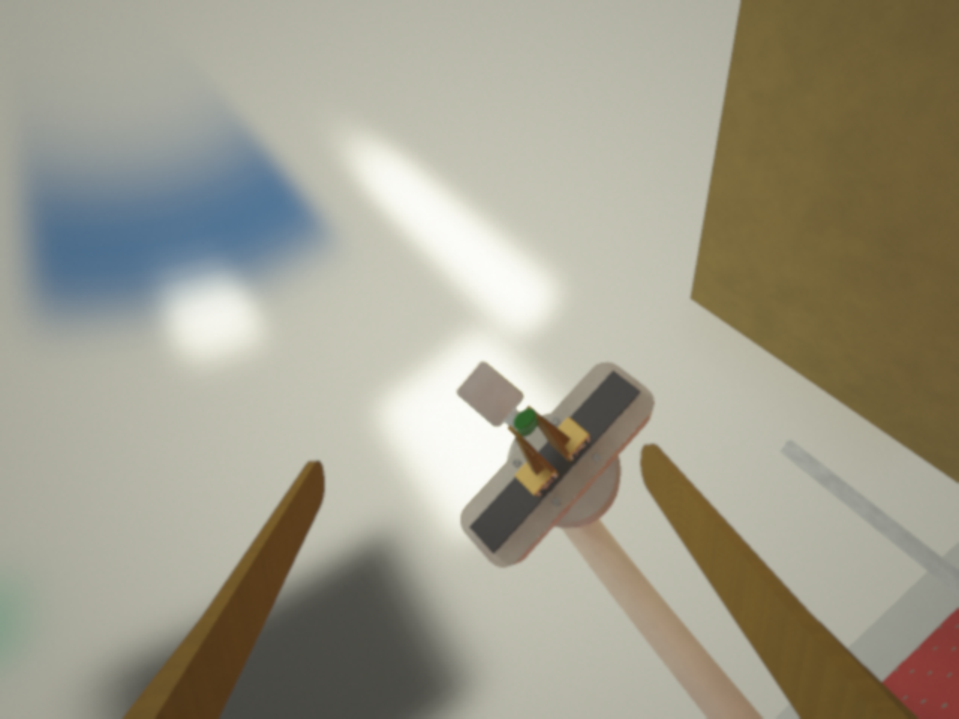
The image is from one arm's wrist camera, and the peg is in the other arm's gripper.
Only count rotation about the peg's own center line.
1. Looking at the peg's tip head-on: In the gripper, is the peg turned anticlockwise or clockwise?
clockwise
